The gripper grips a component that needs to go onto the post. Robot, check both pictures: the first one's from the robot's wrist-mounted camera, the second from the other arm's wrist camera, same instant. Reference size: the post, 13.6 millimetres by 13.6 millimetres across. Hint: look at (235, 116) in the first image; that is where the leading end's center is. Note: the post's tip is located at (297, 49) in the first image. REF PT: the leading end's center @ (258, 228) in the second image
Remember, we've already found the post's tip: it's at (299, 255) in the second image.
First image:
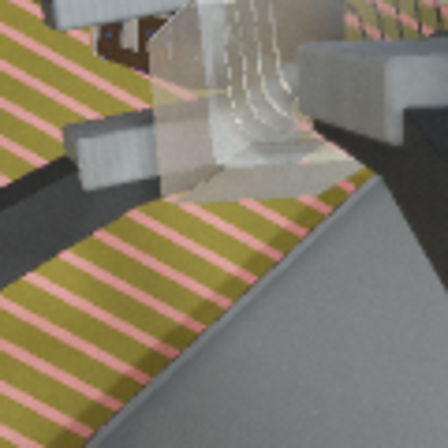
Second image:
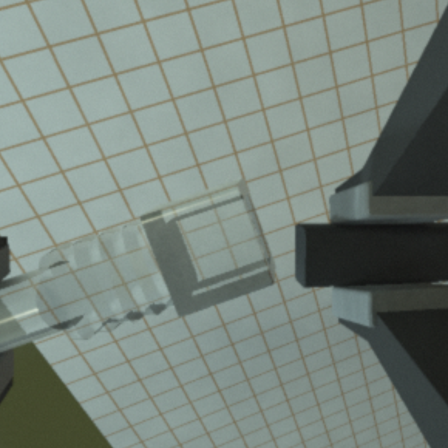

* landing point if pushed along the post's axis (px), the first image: (218, 109)
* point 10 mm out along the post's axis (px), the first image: (316, 52)
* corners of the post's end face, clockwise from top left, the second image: (294, 222), (305, 228), (305, 289), (294, 278)

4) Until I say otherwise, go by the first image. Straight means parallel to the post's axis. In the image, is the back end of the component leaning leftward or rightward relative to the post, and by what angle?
Rightward, 8°

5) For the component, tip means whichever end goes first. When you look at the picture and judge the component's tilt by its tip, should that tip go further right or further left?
The tip should go further right.
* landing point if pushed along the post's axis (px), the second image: (309, 227)

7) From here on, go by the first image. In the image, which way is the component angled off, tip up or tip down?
Tip down
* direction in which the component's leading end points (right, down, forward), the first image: [-0.44, 0.38, 0.81]

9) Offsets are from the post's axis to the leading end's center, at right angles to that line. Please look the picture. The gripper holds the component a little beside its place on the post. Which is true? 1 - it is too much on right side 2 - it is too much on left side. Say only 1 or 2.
2
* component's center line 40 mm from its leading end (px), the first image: (364, 15)
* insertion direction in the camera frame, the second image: [0.95, -0.01, 0.32]
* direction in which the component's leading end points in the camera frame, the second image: [0.94, -0.33, 0.12]
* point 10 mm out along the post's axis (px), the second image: (255, 256)

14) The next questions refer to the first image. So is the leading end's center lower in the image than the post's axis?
yes

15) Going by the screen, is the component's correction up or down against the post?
The correction is up on the screen.

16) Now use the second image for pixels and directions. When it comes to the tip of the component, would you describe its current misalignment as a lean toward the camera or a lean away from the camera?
Toward

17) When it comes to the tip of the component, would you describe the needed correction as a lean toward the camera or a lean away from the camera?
Away
